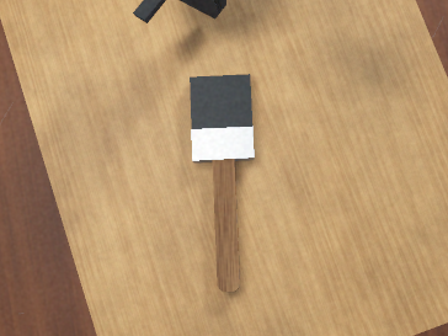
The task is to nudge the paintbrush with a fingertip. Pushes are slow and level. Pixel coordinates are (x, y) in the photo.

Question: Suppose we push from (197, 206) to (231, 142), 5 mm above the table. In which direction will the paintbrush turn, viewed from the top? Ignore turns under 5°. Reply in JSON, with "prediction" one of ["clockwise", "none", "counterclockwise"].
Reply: {"prediction": "none"}
